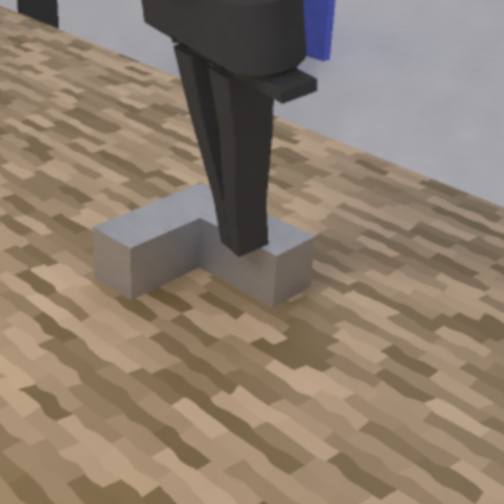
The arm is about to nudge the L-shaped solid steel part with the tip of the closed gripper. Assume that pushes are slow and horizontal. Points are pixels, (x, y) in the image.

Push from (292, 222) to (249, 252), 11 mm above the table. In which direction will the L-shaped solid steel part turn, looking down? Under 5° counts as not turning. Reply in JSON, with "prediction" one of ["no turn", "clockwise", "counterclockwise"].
{"prediction": "clockwise"}
